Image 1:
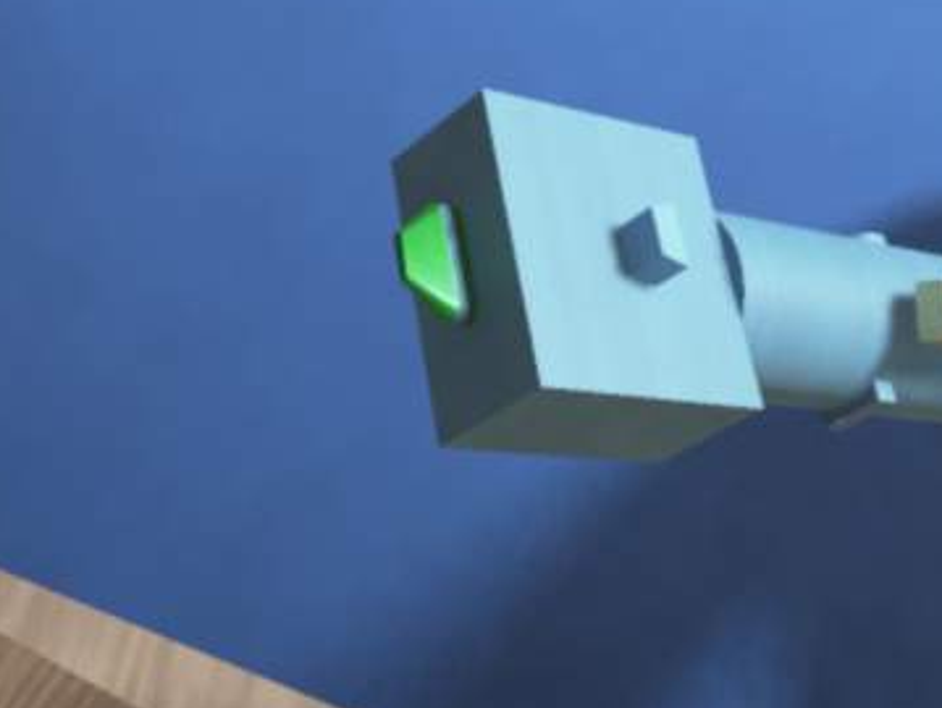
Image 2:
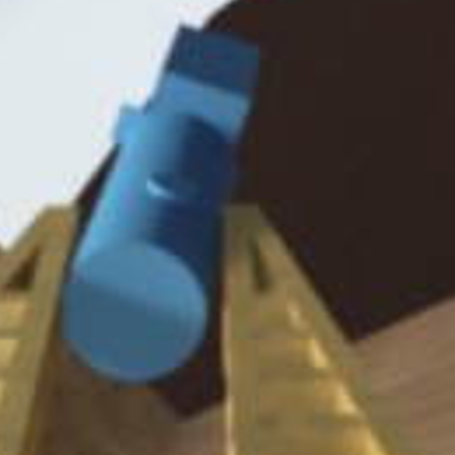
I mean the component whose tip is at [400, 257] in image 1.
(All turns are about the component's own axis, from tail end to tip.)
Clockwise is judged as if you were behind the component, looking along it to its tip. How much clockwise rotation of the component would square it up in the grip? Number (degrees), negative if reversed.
-17.7
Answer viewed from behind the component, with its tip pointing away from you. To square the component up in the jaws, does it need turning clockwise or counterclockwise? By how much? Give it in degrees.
counterclockwise, 17.7°
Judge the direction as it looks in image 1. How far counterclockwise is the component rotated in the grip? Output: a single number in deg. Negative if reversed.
17.7
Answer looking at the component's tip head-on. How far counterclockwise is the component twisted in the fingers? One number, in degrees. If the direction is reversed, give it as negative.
17.7
